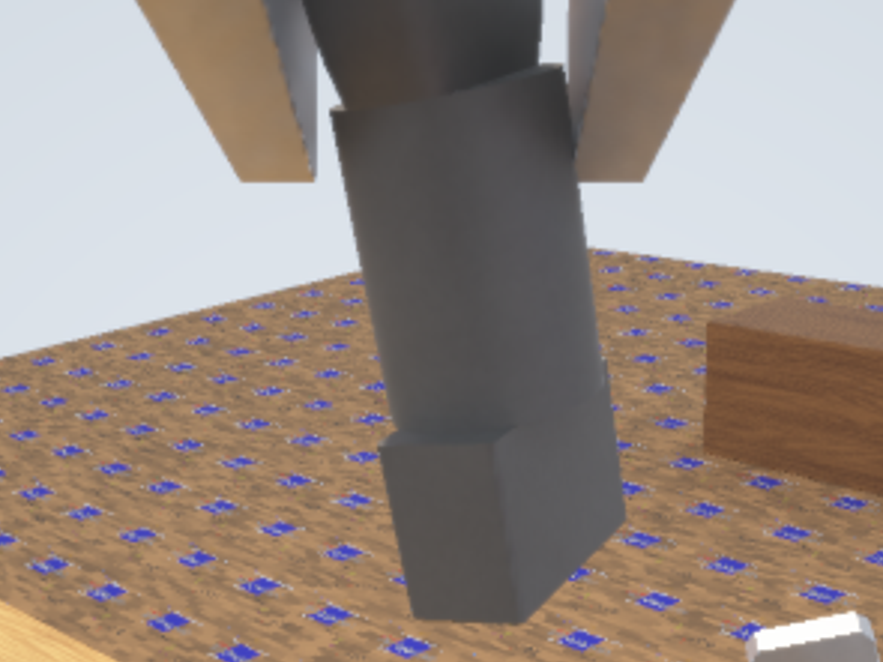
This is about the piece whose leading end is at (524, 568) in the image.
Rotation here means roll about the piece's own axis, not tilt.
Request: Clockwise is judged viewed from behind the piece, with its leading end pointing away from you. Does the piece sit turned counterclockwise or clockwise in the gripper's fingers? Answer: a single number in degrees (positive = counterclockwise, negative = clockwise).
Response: -28

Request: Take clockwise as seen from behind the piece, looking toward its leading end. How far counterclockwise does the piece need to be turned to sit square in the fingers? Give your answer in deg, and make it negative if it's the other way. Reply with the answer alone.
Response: 28

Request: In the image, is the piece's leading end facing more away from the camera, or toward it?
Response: Away
